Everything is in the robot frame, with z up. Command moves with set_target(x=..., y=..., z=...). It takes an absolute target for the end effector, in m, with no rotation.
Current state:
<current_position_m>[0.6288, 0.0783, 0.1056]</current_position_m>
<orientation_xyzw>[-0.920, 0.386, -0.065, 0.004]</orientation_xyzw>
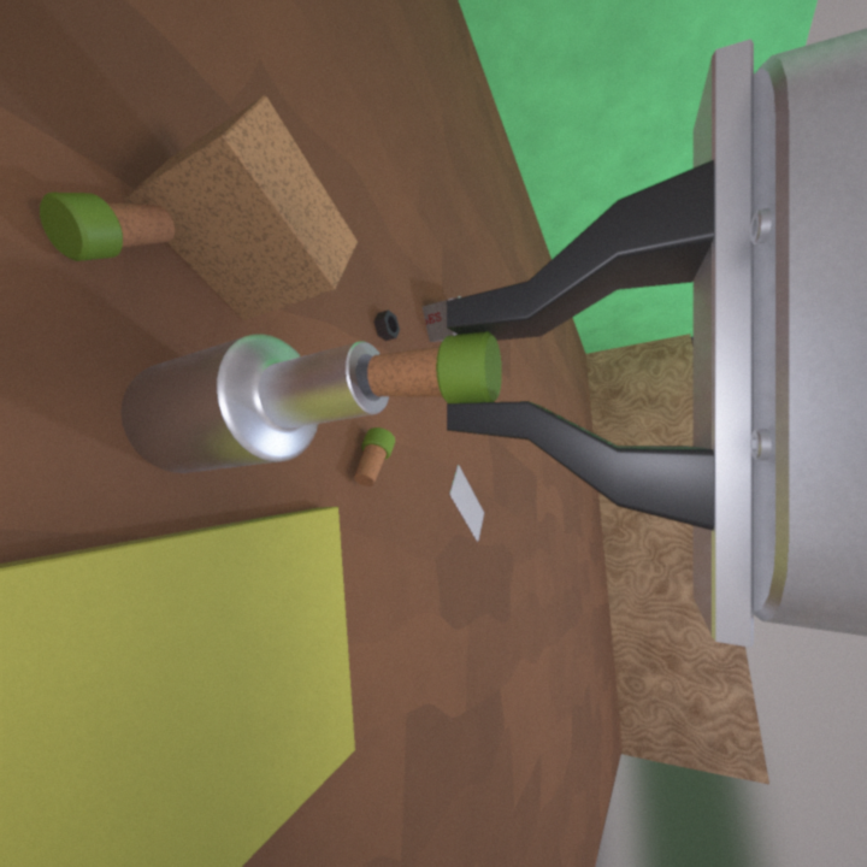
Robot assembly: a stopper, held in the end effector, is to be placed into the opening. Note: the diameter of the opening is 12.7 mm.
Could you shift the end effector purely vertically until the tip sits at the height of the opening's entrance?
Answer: set_target(x=0.6288, y=0.0783, z=0.1031)
